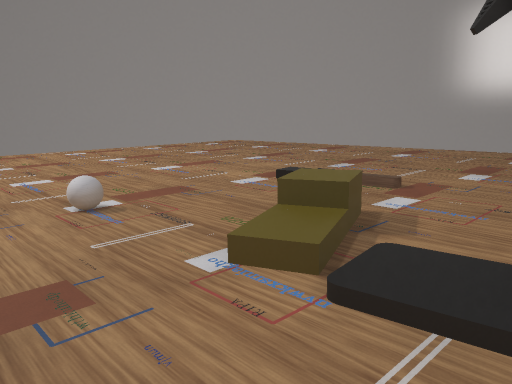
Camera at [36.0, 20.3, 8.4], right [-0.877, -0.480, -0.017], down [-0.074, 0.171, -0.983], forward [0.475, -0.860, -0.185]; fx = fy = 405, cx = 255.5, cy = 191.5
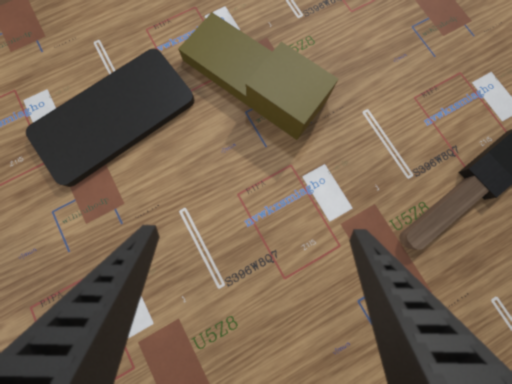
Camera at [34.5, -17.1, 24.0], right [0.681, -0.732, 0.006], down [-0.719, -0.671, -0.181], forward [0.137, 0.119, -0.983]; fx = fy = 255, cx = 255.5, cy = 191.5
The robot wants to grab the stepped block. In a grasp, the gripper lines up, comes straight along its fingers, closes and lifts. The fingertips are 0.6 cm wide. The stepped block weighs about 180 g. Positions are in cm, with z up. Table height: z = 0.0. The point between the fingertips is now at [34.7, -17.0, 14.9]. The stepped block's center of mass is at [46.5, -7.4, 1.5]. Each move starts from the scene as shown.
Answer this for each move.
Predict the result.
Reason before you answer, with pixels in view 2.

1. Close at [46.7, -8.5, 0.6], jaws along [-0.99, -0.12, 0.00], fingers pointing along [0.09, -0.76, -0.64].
Open fingertips: [254, 115] and [293, 66]
Their height above the table: 0.6 cm
Way in: clear.
The fingers overlap it by 2.2 cm from their tips.
Width at the pads: 5.3 cm
Once gripped, the pads press on it head-on.
Weight: about 180 g
Center of mass: [265, 79]
The pads can hold that.
Answer: It's held firmly, and lifts cleanly.

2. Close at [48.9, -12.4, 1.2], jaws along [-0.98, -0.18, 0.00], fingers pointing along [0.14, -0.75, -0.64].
Open fingertips: [301, 124] and [336, 70]
Their height above the table: 1.2 cm
Way in: a finger hits the stepped block at [273, 92].
Answer: A finger hits the stepped block on the way in.

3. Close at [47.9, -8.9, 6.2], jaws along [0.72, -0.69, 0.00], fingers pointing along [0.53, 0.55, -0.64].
Open fingertips: [251, 45] and [335, 41]
Their height above the table: 6.2 cm
Way in: clear.
Between the pads: nothing. They close 2.9 cm to the side of it.
Answer: The fingers miss it, and close on air.

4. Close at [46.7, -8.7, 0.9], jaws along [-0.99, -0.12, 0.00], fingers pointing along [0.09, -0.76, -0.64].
Open fingertips: [256, 115] and [295, 65]
Their height above the table: 0.9 cm
Way in: clear.
The fingers overlap it by 2.4 cm from their tips.
Width at the pads: 5.3 cm
Once gripped, the pads press on it head-on.
Weight: about 180 g
Center of mass: [265, 79]
The pads can hold that.
Answer: It's held firmly, and lifts cleanly.

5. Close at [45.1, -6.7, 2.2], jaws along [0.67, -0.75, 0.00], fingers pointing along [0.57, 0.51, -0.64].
Open fingertips: [214, 79] and [286, 80]
Their height above the table: 2.2 cm
Way in: a finger hits the stepped block at [288, 93].
Answer: A finger hits the stepped block on the way in.

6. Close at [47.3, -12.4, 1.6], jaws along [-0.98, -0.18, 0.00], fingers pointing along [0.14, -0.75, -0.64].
Open fingertips: [291, 133] and [327, 78]
Their height above the table: 1.6 cm
Way in: clear.
The fingers overlap it by 3.7 cm from their tips.
Width at the pads: 5.6 cm
Once gripped, the pads press on it head-on.
Weight: about 180 g
Center of mass: [265, 79]
The pads can hold that.
Answer: It's held firmly, and lifts cleanly.
